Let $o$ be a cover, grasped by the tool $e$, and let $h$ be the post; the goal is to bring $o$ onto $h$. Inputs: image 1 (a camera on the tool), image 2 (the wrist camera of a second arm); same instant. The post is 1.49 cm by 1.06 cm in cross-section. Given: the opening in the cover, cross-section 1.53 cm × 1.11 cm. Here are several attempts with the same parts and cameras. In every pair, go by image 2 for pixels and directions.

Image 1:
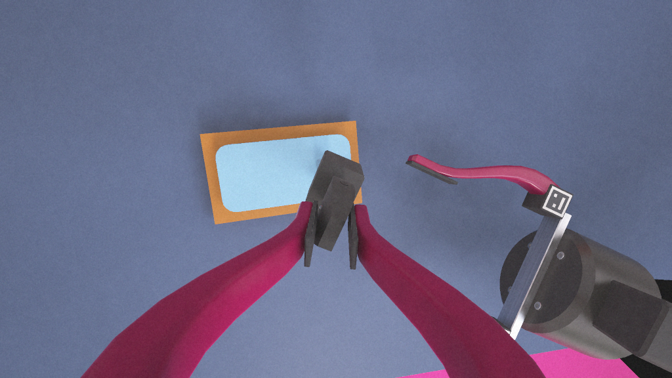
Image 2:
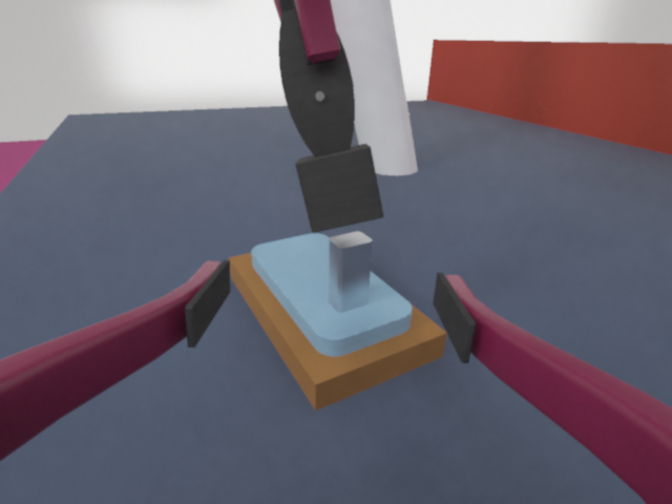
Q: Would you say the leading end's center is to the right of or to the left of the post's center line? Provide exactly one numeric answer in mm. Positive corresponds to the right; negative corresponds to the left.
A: -2
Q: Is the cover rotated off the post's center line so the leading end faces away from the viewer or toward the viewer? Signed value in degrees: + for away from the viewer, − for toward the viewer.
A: -9

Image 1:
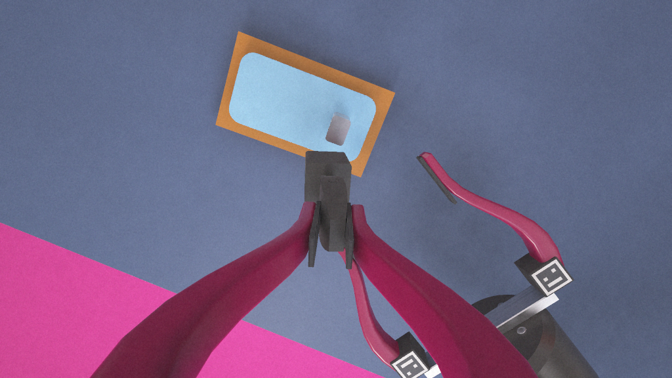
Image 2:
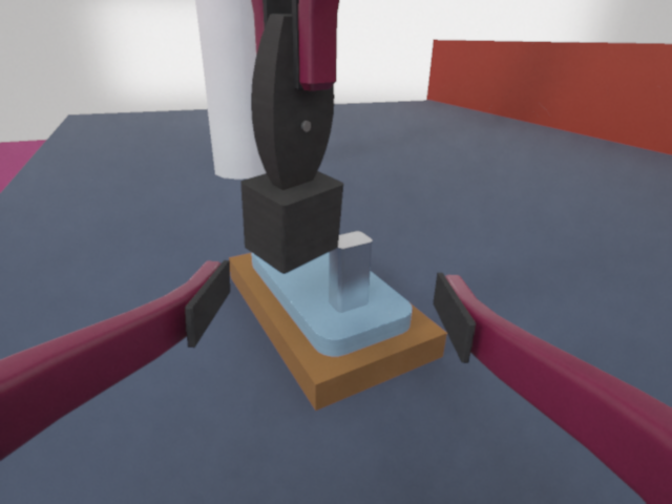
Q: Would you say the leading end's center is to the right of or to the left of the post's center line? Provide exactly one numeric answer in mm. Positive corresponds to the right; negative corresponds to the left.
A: -22
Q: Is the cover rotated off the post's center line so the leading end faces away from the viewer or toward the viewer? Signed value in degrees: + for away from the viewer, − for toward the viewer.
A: +6

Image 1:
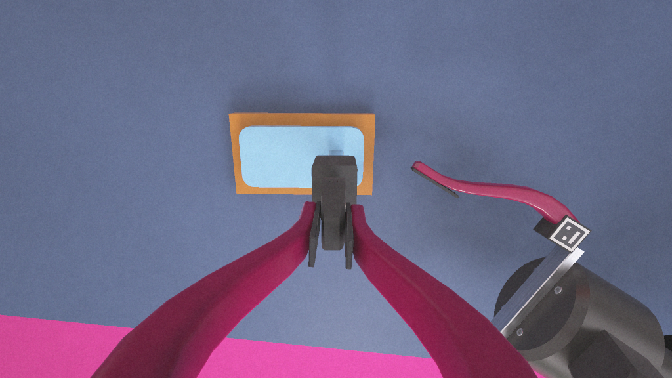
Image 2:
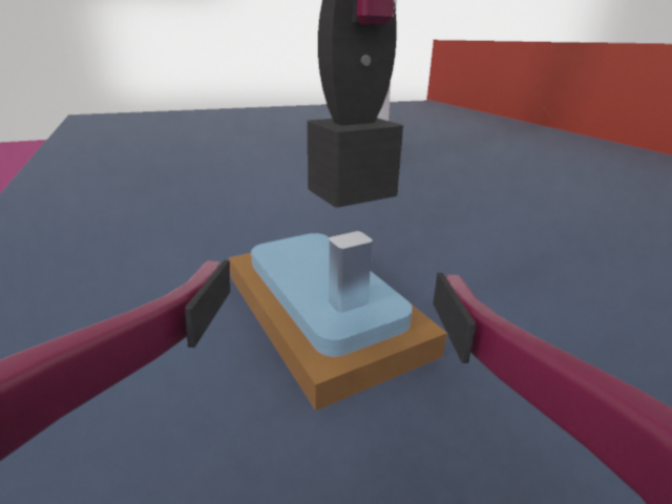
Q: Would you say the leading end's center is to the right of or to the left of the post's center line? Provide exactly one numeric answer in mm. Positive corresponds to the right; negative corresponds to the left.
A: 0
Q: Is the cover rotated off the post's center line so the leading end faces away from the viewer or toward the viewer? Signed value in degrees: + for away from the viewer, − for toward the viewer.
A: 0
